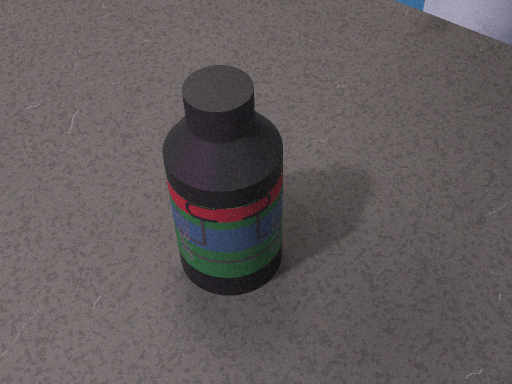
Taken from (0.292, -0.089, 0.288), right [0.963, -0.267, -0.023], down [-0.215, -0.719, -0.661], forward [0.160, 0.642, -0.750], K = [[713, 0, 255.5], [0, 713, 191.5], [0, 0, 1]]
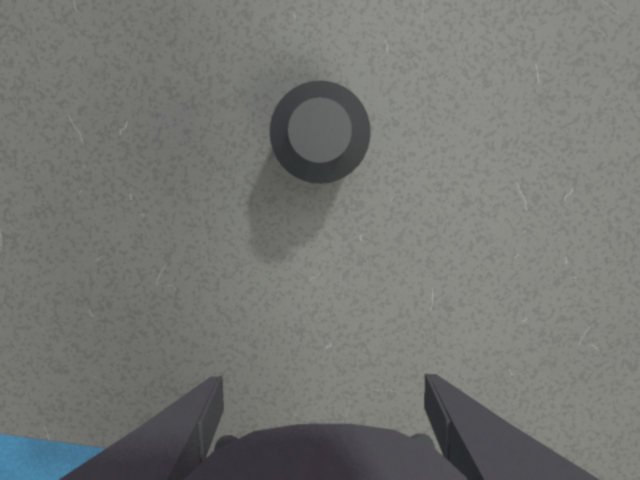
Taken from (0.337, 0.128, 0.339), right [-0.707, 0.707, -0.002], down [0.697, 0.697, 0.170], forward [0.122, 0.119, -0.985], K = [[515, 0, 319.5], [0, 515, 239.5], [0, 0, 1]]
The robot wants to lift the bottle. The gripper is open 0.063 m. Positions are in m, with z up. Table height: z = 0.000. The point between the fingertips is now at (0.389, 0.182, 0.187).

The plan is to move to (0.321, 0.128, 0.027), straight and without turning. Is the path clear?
No
